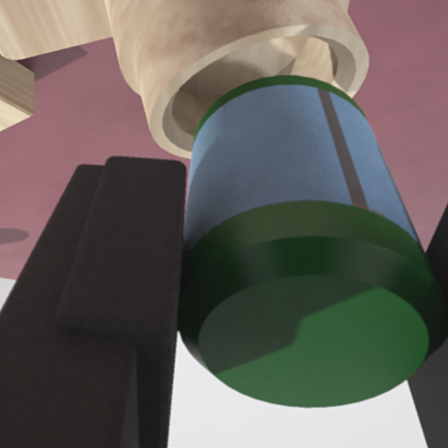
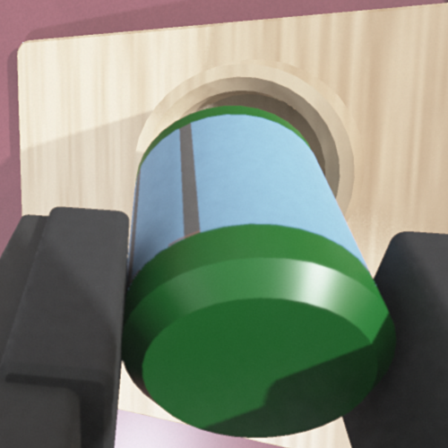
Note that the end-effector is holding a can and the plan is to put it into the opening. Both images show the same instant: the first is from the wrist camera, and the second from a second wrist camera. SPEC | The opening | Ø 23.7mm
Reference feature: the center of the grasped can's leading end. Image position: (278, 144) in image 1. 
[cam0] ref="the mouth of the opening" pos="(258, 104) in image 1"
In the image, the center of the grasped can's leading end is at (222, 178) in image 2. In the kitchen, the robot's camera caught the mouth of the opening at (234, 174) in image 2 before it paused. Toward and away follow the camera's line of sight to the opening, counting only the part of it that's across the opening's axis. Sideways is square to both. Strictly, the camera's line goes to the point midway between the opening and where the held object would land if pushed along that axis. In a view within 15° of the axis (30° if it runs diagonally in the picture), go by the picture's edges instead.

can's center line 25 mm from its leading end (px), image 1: (302, 302)
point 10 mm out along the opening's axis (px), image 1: (282, 167)
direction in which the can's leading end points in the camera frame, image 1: [0.10, -0.57, 0.82]
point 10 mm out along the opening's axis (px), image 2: (222, 181)
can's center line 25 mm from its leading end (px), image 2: (247, 330)
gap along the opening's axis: 7 mm
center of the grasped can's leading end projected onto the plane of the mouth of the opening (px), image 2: (230, 173)
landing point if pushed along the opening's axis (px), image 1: (262, 103)
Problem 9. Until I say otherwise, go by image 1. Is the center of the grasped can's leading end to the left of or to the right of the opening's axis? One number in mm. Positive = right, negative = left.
1
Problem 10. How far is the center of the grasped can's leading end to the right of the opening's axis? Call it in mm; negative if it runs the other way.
1
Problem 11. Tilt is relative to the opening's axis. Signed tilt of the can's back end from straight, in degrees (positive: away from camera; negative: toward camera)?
-31°
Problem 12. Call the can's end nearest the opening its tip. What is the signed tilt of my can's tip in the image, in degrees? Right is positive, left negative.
7°
